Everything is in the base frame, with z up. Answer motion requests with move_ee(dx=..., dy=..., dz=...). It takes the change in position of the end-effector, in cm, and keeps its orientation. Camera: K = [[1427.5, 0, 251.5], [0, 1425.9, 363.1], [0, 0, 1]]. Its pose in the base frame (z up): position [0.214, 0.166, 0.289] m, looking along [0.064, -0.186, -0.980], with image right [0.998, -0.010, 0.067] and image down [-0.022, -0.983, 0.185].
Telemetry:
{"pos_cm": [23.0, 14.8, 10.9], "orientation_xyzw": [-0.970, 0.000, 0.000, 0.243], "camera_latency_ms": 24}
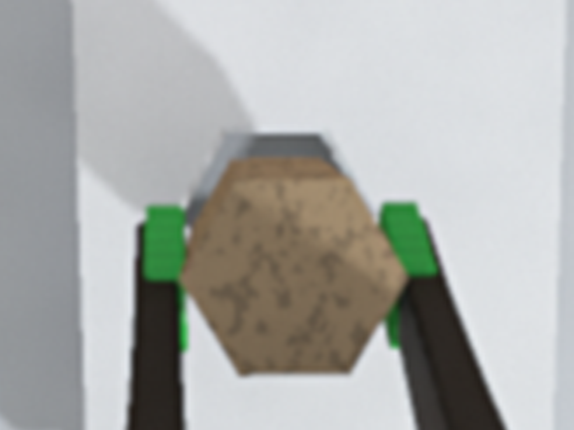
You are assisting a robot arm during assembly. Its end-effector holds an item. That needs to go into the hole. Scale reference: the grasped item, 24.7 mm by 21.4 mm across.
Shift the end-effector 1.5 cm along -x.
move_ee(dx=-1.5, dy=0.0, dz=0.0)
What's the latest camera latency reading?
24 ms
